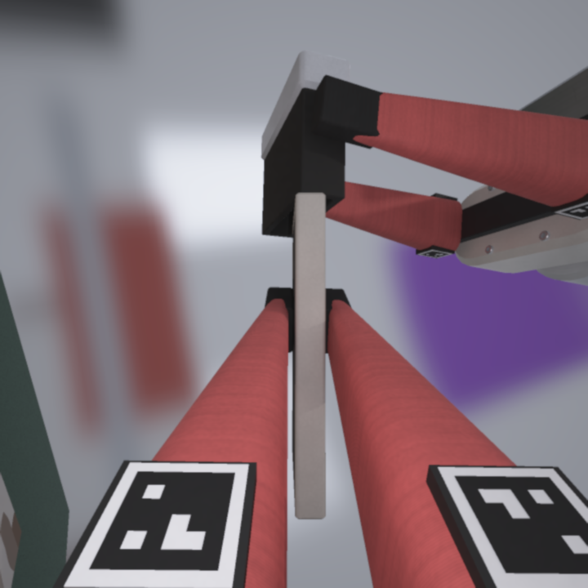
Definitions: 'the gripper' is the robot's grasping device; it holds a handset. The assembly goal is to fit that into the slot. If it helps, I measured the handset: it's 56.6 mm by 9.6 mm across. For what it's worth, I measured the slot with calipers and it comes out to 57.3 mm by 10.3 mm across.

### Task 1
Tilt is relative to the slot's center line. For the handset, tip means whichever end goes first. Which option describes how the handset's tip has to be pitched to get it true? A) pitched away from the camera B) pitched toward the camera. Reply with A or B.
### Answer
A
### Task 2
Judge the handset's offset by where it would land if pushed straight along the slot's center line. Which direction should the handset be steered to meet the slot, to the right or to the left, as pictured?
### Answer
It should be steered to the left.
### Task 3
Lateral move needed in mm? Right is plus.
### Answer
-4 mm
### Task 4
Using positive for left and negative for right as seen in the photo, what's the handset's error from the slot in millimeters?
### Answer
-4 mm
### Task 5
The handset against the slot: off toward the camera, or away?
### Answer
toward the camera
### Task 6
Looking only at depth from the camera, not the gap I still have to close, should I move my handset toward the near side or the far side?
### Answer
Toward the far side.
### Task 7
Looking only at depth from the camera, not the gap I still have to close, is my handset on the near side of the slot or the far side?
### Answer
It's on the near side.
